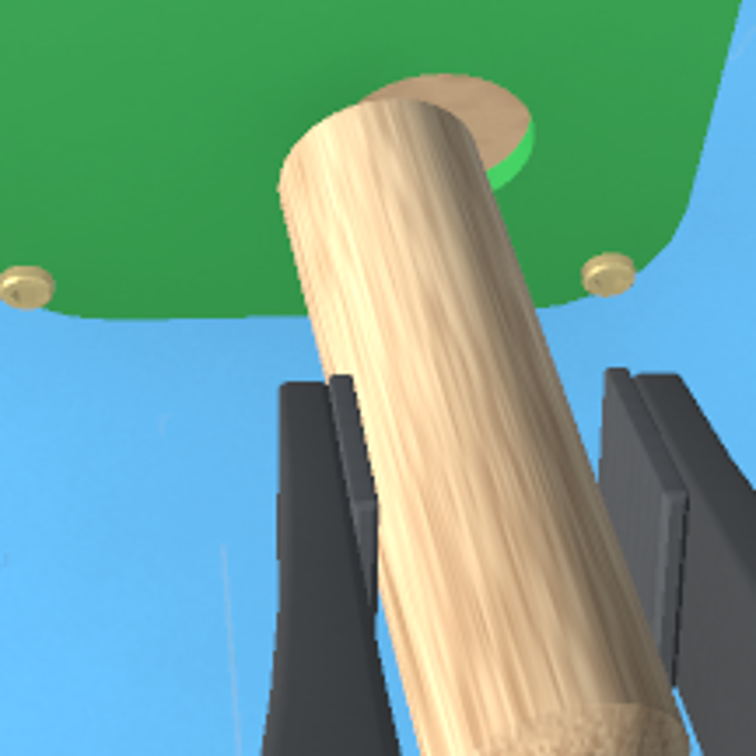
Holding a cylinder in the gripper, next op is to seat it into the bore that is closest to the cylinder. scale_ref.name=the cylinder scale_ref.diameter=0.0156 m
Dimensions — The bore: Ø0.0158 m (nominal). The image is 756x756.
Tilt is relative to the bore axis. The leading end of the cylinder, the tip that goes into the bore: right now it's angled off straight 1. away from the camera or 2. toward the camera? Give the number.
1
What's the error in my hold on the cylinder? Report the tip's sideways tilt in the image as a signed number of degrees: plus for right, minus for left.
-8°
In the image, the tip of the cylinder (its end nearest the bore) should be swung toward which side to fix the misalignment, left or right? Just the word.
right
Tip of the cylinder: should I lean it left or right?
Right.
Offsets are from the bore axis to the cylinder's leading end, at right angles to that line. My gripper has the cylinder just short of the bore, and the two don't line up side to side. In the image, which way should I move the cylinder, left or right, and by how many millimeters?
Right, 4.8 mm
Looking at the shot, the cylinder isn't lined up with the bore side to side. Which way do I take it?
Right
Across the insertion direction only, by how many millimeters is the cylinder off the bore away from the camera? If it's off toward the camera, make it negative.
-1.7 mm
